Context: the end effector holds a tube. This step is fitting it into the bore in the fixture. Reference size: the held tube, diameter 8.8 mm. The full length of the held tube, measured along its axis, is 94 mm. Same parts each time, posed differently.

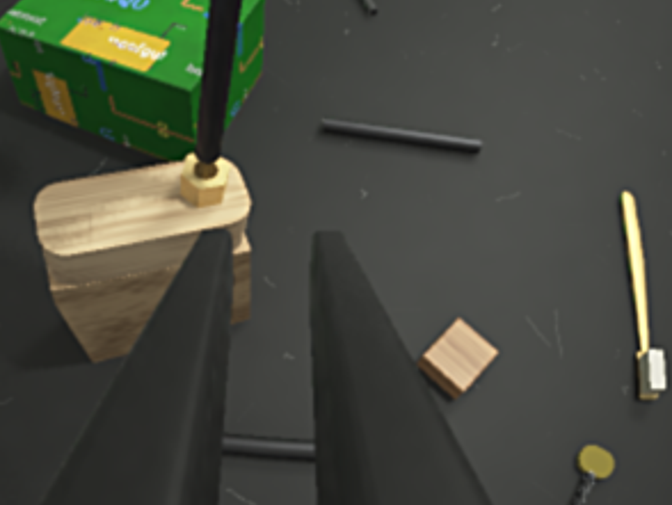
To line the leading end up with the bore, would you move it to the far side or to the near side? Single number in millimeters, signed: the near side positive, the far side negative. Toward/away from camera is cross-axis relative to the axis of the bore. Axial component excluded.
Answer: -0.1
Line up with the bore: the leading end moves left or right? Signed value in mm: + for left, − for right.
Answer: 0.0
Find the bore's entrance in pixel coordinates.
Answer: (205, 169)
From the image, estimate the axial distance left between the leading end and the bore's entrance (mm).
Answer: 8.4 mm

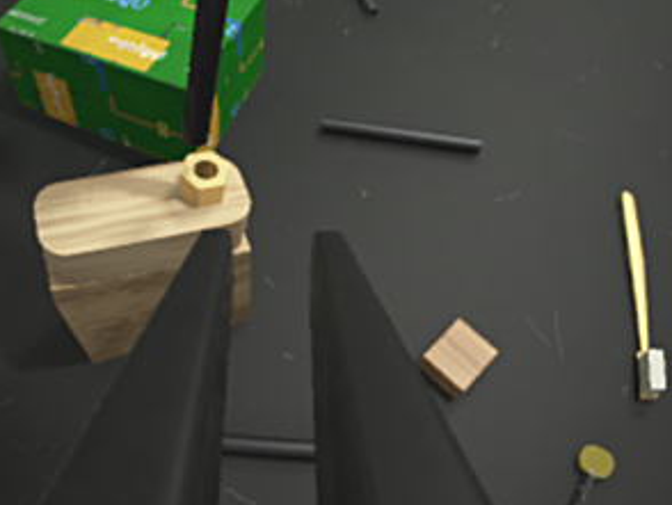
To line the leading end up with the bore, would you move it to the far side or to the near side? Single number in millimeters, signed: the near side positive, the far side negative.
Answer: -1.0
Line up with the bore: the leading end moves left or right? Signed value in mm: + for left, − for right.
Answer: -4.5
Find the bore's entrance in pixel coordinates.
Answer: (205, 169)
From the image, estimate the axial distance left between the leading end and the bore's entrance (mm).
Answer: 16.8 mm

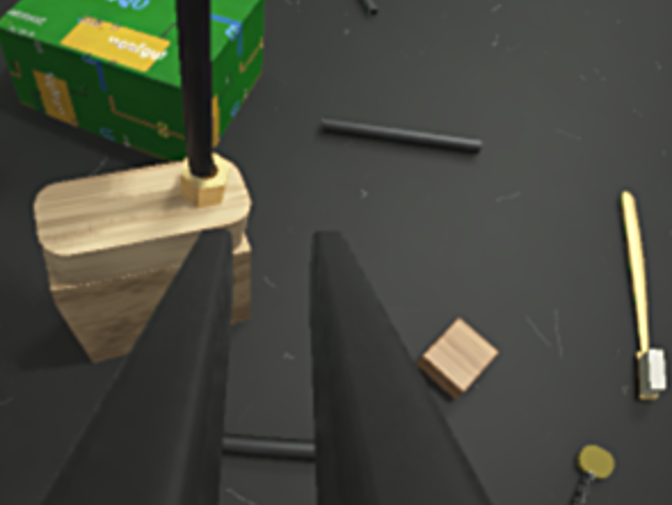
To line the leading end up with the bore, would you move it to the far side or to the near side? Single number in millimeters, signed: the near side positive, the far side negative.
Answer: -3.6
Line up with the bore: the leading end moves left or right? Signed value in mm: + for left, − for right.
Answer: -1.6
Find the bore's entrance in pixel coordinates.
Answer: (205, 169)
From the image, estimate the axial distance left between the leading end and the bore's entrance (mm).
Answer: 5.6 mm

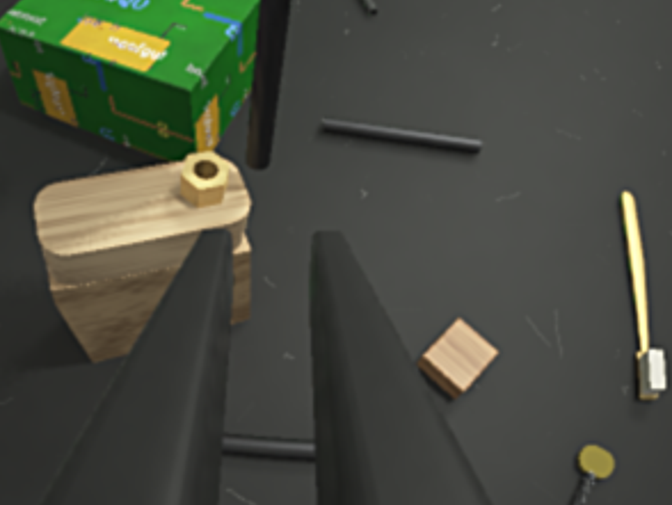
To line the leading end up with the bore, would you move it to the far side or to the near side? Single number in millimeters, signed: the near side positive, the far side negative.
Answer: 7.5
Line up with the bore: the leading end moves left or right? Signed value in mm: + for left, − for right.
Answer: 17.4
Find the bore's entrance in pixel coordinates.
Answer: (205, 169)
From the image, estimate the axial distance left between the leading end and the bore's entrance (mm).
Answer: 0.5 mm

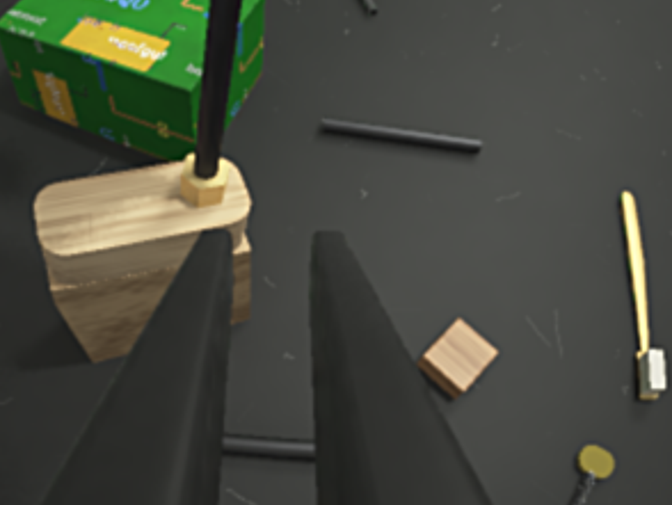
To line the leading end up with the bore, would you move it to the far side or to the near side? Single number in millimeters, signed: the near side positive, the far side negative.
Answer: 0.0
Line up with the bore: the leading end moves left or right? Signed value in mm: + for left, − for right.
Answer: 0.0
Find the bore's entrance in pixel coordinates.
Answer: (205, 169)
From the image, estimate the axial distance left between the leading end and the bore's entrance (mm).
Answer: 0.2 mm

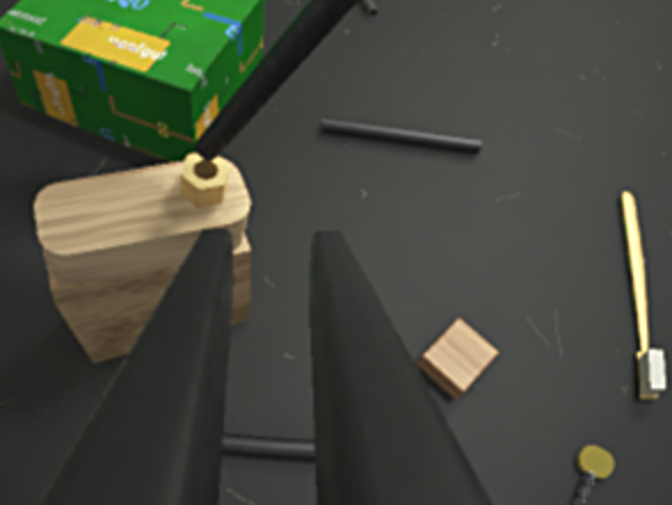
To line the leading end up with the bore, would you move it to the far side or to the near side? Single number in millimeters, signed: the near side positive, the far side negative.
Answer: -1.6
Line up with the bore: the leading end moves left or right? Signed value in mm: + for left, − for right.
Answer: -0.3
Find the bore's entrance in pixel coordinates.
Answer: (205, 169)
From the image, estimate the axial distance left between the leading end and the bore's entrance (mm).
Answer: 12.7 mm

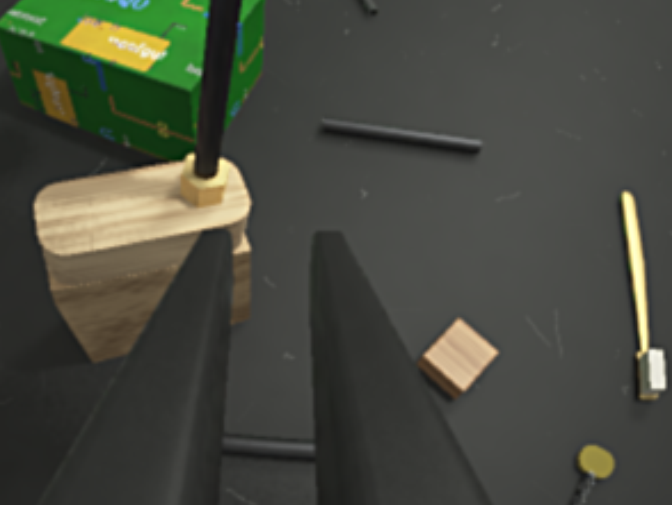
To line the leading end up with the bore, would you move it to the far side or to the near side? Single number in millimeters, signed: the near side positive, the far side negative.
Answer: 0.0
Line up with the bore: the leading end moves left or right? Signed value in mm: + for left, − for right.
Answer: 0.0
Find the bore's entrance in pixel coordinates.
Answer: (205, 169)
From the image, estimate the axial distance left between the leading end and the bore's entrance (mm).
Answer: 2.6 mm

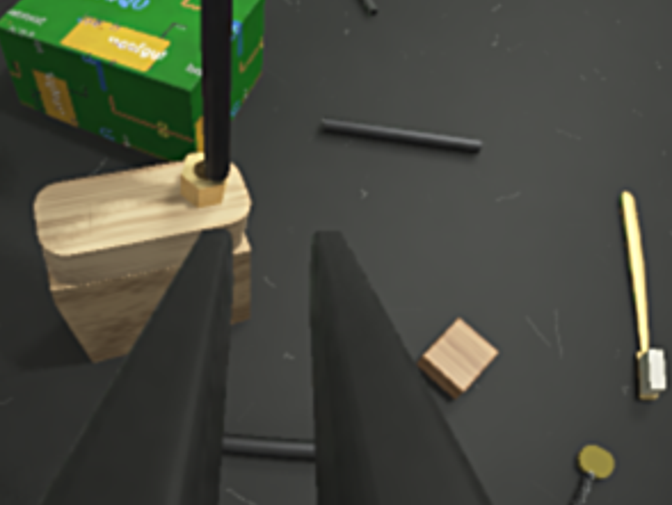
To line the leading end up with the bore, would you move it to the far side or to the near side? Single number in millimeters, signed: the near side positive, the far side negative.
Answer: -2.3
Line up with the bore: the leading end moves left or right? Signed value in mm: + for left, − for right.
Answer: 4.0
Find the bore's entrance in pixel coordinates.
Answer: (205, 169)
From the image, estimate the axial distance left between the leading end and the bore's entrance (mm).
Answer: 2.4 mm
